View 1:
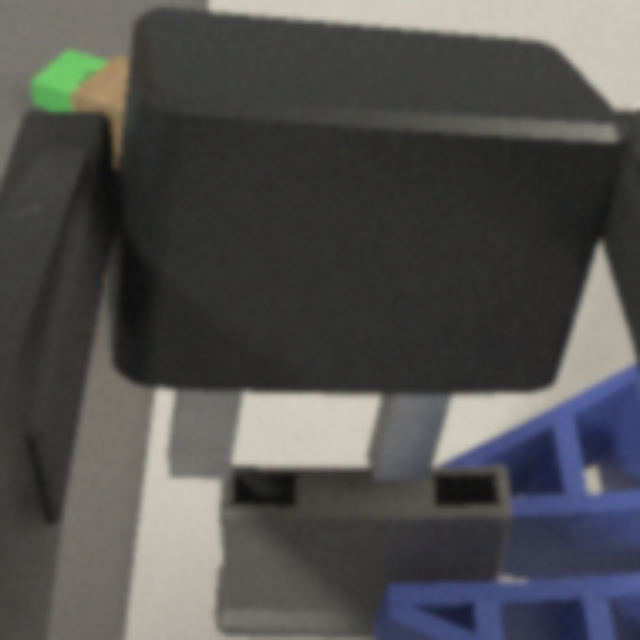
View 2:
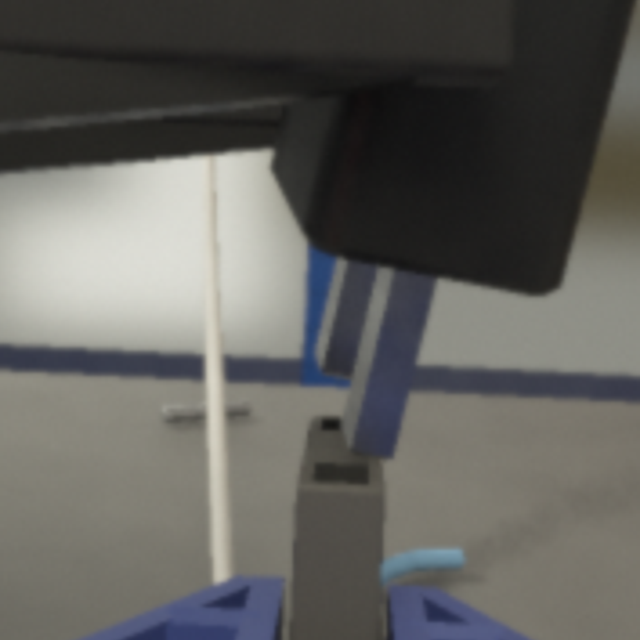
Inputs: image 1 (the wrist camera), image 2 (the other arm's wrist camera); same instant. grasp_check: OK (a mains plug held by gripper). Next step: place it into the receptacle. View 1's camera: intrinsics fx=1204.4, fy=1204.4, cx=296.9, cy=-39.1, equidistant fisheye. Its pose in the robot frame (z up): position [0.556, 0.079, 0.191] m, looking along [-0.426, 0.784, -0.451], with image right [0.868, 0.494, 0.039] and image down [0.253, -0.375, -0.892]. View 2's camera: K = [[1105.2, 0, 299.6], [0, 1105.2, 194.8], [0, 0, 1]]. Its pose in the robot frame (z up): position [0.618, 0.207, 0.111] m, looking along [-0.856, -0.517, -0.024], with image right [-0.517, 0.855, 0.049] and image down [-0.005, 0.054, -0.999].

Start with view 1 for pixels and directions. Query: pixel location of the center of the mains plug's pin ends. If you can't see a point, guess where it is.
[298, 471]

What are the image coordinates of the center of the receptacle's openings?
[365, 490]

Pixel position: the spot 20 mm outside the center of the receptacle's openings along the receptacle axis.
[373, 367]

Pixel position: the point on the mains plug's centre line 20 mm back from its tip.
[329, 323]

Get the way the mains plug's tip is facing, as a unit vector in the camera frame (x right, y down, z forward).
[-0.15, 0.95, 0.28]

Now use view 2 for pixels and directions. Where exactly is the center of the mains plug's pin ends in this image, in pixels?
[348, 404]

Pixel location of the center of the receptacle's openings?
[342, 446]

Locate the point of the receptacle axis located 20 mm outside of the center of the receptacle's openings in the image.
[352, 237]

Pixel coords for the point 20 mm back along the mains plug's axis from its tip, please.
[393, 216]

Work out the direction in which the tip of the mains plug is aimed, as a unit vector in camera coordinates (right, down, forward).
[-0.22, 0.97, 0.14]

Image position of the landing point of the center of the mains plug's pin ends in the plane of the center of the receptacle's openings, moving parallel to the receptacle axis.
[347, 431]

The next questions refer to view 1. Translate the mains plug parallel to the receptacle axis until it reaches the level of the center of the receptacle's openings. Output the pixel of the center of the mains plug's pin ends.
[298, 487]

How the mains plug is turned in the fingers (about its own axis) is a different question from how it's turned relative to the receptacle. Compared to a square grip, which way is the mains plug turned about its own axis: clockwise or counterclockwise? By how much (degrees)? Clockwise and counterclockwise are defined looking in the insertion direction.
counterclockwise, 9°

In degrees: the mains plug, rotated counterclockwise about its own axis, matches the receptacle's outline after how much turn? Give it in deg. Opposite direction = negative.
-10

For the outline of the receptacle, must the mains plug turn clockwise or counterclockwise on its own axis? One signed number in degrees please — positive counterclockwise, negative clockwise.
-10

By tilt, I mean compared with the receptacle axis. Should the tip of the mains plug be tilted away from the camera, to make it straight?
Yes

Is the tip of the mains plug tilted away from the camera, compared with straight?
No

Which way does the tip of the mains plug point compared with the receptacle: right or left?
Left

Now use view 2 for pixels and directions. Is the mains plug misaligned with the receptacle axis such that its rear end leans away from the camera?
no

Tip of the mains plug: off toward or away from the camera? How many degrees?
Away, 9°
